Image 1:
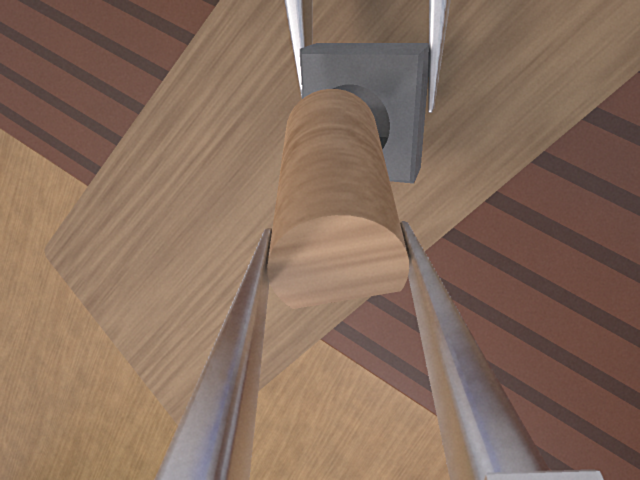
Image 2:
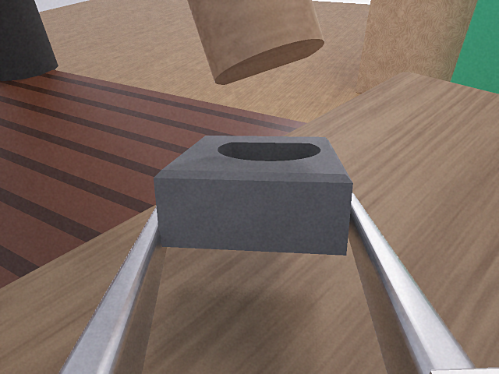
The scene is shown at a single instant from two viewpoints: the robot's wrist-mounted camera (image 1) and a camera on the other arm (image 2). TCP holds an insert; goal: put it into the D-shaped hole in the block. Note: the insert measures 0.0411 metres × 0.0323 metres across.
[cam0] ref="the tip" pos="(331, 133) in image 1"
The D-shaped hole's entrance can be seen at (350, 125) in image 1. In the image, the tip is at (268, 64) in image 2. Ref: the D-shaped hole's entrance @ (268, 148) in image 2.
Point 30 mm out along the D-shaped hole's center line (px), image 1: (332, 143)
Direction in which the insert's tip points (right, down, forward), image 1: [0.00, -0.62, 0.78]
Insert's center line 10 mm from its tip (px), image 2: (260, 36)
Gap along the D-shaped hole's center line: 32.1 mm
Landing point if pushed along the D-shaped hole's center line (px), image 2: (267, 151)
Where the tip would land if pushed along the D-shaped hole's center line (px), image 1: (350, 116)

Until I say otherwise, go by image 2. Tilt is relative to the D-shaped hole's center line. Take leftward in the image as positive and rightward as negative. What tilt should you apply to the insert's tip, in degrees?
18°

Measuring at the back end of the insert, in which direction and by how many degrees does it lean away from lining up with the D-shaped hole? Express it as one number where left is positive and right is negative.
+18°

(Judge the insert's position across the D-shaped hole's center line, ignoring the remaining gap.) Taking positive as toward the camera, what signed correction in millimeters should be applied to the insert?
-5.0 mm

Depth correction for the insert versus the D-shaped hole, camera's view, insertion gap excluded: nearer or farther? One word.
farther

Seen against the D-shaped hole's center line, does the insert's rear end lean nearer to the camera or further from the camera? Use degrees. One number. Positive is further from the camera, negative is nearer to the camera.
10

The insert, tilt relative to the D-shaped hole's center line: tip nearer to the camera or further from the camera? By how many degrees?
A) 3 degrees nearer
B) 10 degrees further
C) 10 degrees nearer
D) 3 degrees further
C

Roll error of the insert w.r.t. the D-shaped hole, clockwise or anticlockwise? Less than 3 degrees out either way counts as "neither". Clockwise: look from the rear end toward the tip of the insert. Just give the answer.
Anticlockwise

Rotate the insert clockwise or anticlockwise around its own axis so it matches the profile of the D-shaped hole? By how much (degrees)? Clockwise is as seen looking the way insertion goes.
10 degrees clockwise

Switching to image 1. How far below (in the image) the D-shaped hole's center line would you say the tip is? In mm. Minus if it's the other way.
-5.0
